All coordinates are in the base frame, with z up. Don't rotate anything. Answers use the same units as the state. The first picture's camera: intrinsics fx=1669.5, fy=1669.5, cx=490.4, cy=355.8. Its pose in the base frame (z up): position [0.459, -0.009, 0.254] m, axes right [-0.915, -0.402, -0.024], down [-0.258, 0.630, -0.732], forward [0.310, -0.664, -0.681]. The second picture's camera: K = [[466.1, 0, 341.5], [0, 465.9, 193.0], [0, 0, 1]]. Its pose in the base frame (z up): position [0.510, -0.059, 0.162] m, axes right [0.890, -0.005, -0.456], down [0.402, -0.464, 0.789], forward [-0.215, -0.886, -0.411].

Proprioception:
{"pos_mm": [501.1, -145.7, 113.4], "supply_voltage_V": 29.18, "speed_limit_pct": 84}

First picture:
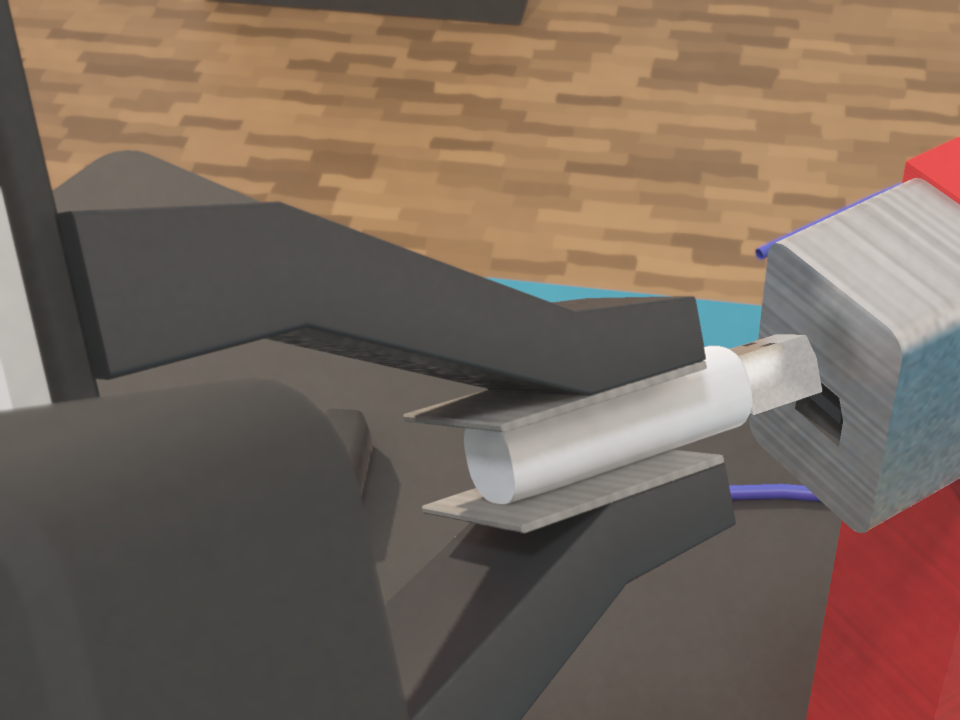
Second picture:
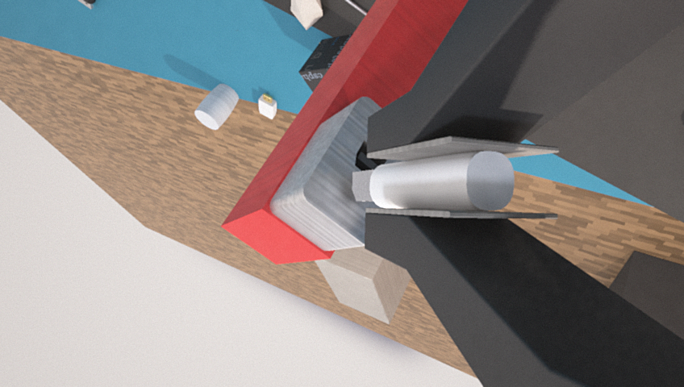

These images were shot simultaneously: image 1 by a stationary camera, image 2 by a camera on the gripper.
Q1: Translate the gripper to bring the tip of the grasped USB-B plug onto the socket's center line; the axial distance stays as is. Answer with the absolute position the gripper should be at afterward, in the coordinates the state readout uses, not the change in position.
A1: [500.1, -145.1, 104.3]
